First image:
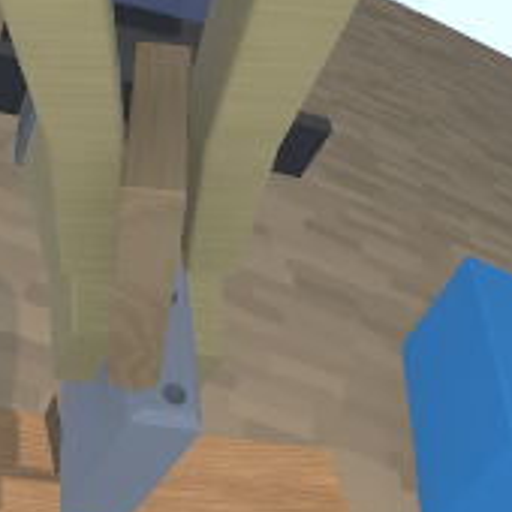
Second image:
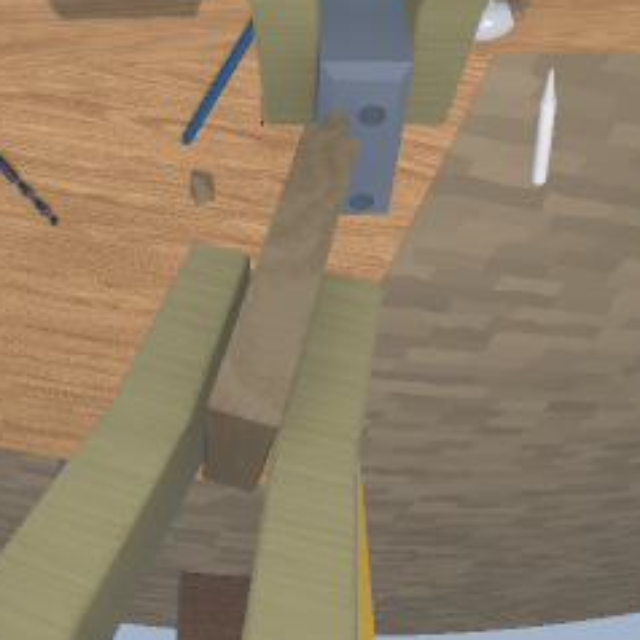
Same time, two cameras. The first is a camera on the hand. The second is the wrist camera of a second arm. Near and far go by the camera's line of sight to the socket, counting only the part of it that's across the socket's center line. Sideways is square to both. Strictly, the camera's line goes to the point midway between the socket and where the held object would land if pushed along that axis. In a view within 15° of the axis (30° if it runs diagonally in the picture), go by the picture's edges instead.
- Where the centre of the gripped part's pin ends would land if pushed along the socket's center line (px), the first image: (135, 335)
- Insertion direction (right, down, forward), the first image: [-0.25, 0.62, 0.75]
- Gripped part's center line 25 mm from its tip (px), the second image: (291, 276)

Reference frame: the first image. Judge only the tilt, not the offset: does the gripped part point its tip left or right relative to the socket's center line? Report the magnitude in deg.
Right, 13°

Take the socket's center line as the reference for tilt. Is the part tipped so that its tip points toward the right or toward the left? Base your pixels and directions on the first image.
Its tip points toward the right.
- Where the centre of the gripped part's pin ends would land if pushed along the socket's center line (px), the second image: (325, 160)

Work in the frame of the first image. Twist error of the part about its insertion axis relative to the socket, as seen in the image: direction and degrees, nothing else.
clockwise 7°

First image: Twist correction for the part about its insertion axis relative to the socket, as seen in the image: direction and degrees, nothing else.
counterclockwise 7°
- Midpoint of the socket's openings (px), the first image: (170, 342)
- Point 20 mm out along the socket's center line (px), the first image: (208, 282)

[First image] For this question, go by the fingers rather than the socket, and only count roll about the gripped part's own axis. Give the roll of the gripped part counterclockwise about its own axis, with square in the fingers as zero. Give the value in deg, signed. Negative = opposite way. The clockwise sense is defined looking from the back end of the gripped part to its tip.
-7
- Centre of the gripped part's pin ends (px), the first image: (136, 332)
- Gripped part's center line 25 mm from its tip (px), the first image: (145, 249)
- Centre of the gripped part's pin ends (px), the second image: (326, 164)
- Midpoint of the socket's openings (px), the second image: (366, 161)
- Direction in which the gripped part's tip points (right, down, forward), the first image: [0.01, 0.65, 0.76]

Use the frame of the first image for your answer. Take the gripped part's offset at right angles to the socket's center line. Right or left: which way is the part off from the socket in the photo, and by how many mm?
Left, 6.8 mm

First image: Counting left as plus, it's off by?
6.8 mm
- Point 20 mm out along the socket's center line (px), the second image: (374, 252)

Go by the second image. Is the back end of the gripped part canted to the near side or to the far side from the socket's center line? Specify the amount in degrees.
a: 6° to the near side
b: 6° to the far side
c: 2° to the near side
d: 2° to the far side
c

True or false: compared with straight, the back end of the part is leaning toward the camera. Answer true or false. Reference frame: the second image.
true
